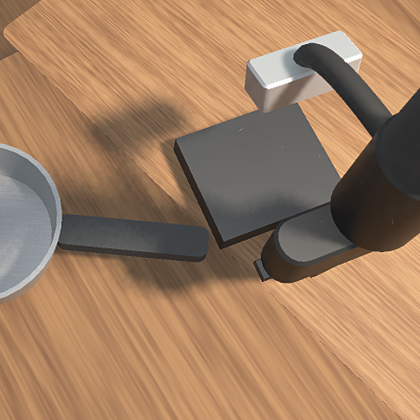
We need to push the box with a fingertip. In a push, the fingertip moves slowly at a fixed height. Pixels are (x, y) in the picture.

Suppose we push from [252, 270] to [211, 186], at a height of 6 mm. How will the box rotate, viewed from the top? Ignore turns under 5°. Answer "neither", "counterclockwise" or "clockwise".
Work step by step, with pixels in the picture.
In the picture, it goes mostly up.
The center of mass is at [258, 171].
The push's line passes left of the center of mass.
Pushing up, left of the center of mass, turns it clockwise.
Answer: clockwise
